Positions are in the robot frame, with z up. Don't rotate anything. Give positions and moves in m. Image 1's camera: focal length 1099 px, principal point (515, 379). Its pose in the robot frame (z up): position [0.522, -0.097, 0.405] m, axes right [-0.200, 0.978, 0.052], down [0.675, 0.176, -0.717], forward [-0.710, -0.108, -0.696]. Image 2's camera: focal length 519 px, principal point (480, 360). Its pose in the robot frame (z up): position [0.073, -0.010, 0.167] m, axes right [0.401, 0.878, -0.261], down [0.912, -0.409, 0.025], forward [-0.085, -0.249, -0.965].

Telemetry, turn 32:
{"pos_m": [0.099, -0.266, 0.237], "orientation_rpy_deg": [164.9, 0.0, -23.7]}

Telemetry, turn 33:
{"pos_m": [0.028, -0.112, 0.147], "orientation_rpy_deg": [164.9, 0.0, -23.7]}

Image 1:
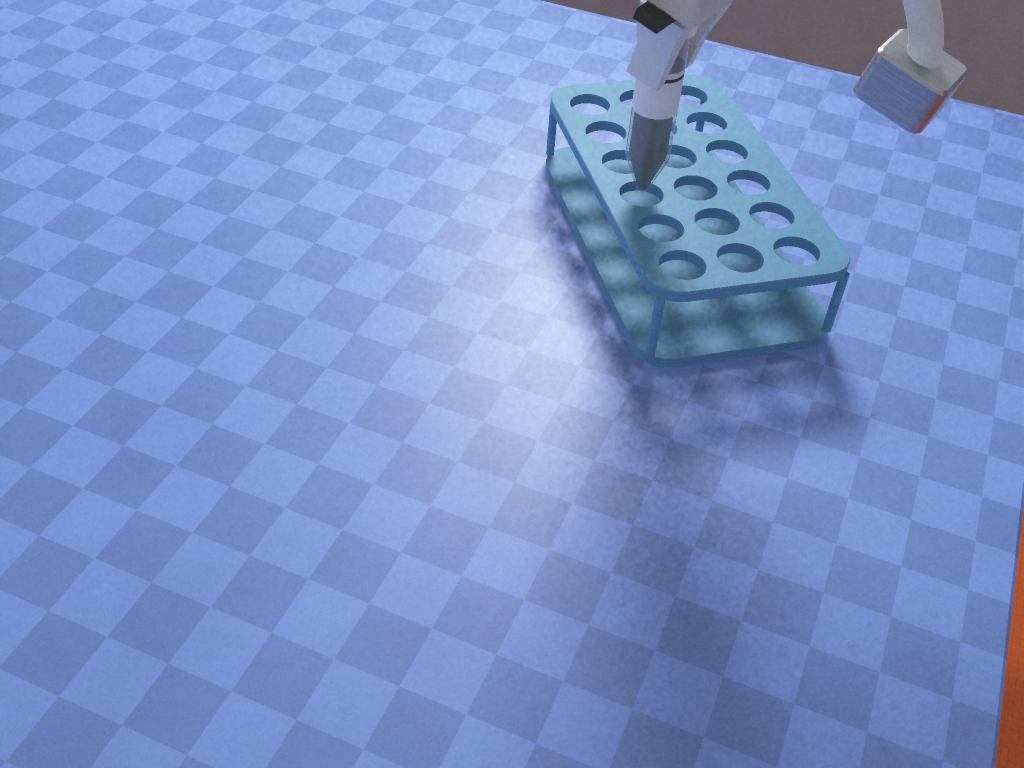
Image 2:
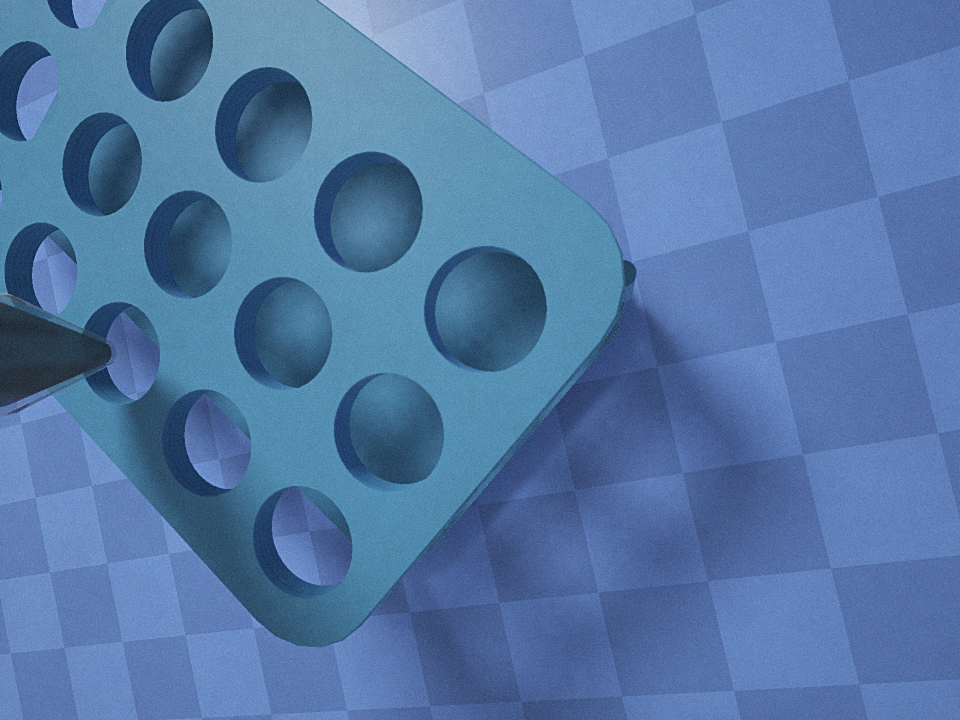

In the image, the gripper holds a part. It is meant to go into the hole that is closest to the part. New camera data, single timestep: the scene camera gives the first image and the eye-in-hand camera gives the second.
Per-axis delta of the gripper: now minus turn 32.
[-0.071, 0.154, -0.090]
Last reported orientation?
[164.9, 0.0, -23.7]
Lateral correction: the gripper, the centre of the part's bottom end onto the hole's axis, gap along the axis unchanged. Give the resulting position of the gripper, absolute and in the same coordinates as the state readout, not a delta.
[0.028, -0.112, 0.147]
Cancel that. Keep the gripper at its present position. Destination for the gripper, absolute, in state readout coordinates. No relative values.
[0.028, -0.112, 0.147]
